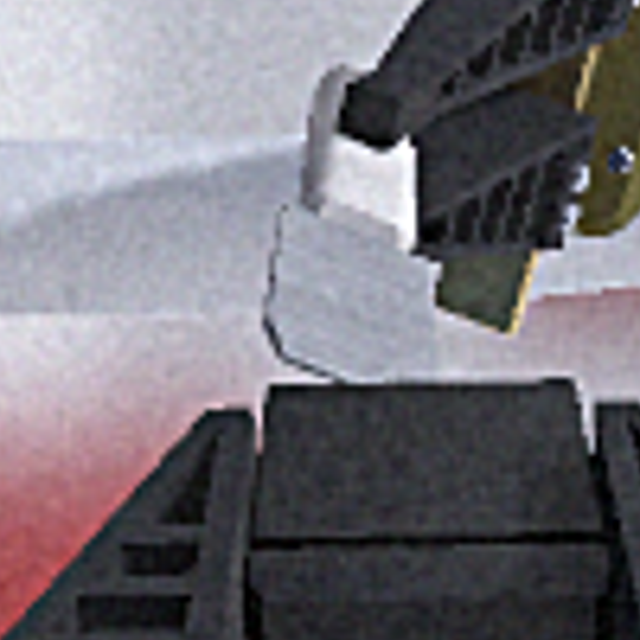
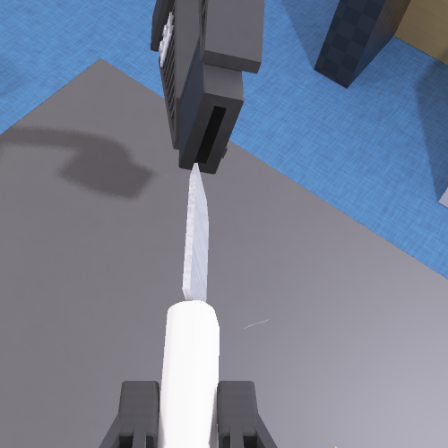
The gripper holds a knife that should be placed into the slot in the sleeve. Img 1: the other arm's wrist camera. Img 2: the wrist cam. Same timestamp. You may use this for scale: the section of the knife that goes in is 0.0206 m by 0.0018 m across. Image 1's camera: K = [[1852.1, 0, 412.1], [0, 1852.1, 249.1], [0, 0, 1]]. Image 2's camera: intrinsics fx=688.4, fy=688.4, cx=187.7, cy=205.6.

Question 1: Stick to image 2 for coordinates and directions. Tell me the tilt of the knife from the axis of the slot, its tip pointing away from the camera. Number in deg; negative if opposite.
1
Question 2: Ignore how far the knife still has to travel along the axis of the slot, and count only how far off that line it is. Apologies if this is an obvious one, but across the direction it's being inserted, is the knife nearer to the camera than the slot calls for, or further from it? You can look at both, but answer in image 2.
further
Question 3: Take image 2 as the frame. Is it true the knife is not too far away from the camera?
No
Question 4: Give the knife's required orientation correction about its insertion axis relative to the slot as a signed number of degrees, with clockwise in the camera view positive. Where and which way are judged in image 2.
25°
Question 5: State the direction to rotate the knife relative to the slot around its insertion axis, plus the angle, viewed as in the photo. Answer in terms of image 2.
clockwise, 25°
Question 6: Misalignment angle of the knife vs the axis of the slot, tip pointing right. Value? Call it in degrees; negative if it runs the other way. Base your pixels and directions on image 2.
3
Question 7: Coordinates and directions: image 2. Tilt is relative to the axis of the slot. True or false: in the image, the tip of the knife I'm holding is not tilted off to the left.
True
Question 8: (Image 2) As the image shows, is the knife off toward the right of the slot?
No
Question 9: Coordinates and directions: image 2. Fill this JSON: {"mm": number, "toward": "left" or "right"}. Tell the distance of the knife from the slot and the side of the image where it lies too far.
{"mm": 3, "toward": "left"}
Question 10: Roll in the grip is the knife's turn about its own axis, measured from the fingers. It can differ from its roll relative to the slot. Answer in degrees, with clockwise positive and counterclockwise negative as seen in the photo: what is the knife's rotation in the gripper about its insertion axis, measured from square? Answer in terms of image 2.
-11°
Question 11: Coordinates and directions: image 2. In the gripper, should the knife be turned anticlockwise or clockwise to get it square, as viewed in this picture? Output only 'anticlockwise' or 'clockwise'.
clockwise
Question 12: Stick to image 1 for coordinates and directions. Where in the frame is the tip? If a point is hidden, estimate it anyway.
(351, 385)
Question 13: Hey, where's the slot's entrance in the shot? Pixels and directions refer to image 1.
(421, 433)
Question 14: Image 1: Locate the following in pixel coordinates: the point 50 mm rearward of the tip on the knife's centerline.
(355, 226)
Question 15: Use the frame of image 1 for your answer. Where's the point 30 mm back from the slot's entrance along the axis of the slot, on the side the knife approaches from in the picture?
(416, 306)
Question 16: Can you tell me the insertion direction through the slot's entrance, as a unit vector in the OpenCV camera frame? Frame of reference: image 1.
[0.02, 0.39, -0.92]
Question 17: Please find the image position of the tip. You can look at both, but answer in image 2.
(200, 182)
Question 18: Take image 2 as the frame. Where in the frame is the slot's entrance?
(210, 135)
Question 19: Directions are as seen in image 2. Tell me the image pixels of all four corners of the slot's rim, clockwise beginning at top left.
(214, 105), (226, 108), (205, 163), (194, 161)
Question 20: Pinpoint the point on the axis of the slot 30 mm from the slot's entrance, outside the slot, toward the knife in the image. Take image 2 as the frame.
(212, 210)
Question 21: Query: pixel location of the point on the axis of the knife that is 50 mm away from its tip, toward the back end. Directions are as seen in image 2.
(193, 328)
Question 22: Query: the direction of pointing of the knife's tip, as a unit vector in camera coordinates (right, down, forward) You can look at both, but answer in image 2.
[0.05, -0.72, 0.69]
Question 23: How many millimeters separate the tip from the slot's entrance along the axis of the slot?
13 mm
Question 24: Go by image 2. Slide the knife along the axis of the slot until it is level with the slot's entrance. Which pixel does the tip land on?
(200, 152)
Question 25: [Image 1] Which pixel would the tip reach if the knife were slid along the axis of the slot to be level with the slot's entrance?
(349, 444)
